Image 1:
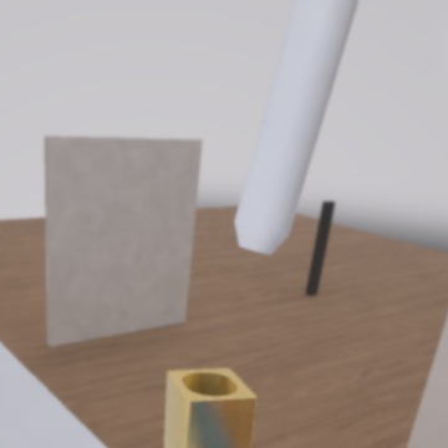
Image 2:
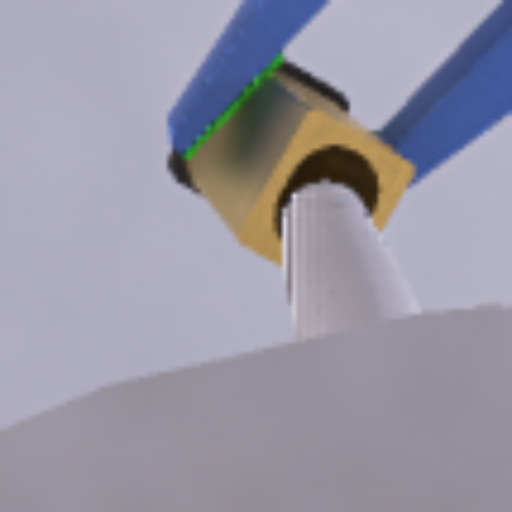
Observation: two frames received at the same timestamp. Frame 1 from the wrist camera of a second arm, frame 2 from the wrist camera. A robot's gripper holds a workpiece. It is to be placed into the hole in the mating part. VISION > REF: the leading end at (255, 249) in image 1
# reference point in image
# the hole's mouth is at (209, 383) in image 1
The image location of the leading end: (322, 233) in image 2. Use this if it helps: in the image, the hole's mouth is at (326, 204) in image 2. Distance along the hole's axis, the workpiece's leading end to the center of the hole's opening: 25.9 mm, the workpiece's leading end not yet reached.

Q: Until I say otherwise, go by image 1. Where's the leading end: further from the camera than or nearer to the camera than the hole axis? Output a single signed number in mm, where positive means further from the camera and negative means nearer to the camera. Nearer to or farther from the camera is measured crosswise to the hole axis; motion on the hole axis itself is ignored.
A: 2.9
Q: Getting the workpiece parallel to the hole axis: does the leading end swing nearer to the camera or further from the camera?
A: Further
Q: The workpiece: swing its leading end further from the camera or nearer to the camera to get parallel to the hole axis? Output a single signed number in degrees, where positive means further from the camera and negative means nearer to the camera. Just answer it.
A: 4
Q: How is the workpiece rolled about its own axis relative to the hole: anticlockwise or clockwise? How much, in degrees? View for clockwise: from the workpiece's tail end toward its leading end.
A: 27° anticlockwise
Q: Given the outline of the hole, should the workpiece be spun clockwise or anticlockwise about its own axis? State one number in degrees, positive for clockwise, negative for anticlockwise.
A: 27
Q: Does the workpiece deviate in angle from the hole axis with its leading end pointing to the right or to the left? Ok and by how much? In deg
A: 11° left
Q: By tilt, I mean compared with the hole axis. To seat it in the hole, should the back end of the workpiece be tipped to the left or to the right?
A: left
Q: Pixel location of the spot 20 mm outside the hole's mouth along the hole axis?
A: (216, 282)
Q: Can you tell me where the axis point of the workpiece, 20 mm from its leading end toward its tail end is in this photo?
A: (287, 136)
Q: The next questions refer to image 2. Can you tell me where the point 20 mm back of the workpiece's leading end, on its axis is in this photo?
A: (334, 264)
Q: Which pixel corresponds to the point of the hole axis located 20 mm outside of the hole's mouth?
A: (372, 249)
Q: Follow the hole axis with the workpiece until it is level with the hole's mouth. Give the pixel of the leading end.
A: (268, 175)
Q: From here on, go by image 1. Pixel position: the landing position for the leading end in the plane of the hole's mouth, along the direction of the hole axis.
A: (243, 381)
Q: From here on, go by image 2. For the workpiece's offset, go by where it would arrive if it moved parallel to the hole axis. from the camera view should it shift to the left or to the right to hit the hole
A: to the right
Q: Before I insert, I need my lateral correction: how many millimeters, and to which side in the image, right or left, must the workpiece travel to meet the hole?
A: 6.4 mm, right
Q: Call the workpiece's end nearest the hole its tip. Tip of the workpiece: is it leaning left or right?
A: Right.
